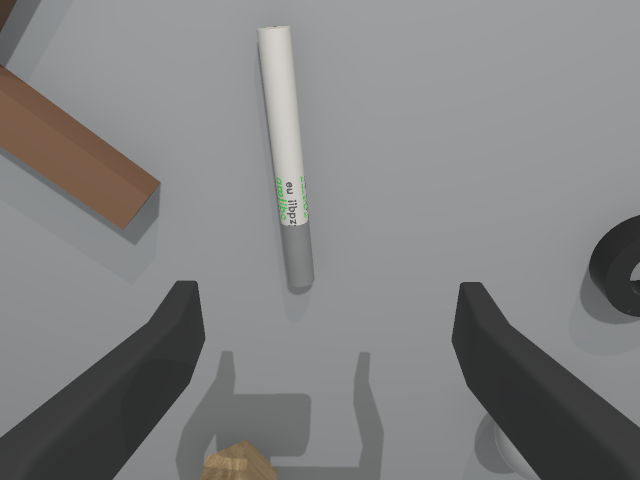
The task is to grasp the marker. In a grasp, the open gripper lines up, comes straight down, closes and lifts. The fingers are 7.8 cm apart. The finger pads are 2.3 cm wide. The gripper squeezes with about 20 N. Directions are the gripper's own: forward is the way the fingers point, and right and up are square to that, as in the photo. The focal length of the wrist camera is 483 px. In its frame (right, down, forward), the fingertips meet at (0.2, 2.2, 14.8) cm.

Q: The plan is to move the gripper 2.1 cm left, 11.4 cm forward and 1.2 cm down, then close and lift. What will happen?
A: The fingers miss it, and close on air.
